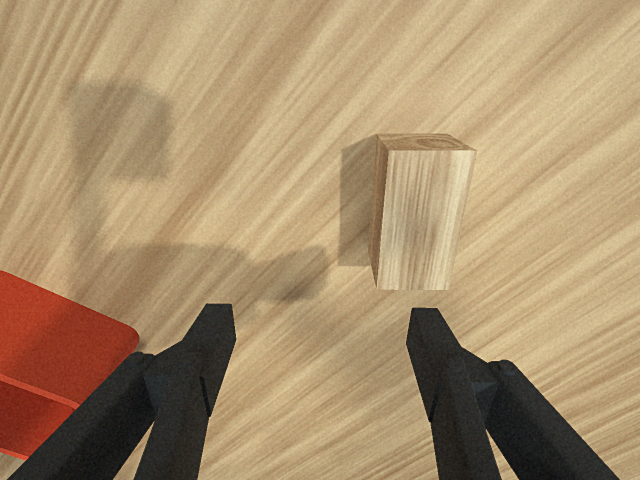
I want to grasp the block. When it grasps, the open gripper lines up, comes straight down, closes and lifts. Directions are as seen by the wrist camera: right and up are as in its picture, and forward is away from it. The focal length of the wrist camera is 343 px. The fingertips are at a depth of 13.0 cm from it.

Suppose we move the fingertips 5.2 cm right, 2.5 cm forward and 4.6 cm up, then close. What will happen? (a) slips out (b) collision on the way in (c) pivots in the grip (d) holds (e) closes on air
e
